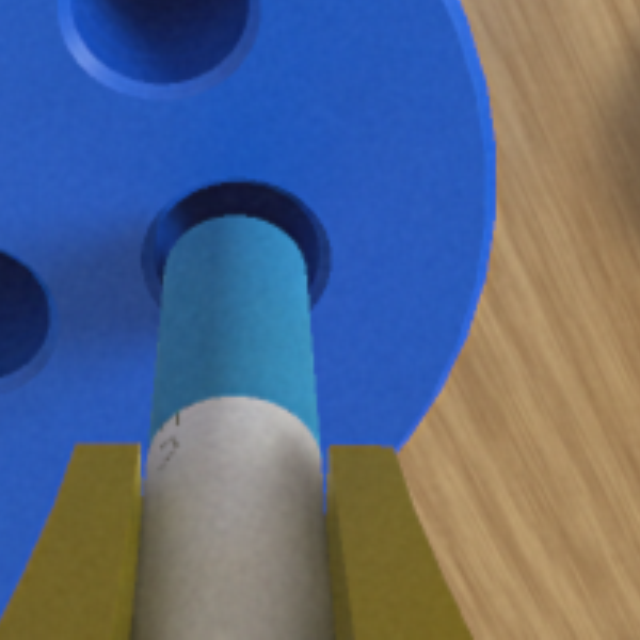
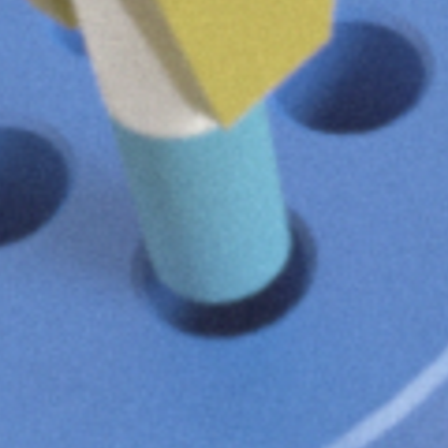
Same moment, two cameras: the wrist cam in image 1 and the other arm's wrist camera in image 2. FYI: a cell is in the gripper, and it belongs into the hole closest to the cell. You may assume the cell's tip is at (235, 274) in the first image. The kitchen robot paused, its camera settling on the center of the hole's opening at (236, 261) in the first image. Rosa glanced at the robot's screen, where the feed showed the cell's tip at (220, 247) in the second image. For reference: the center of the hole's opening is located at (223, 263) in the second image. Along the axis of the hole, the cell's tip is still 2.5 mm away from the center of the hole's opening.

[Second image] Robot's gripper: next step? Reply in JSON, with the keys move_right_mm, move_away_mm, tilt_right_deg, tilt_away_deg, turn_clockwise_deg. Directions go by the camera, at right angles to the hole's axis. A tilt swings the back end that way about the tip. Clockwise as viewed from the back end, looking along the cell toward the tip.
{"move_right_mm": -0.1, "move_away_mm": -0.2, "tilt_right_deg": 0, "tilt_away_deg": 0, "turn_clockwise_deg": 0}
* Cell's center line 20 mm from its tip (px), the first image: (234, 420)
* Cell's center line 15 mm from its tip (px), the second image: (197, 151)
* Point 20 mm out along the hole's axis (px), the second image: (192, 135)
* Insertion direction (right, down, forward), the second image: [0.06, 0.53, 0.85]
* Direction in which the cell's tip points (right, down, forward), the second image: [0.05, 0.53, 0.85]
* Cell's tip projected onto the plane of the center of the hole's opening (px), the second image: (224, 261)
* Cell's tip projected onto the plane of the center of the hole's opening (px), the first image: (235, 259)
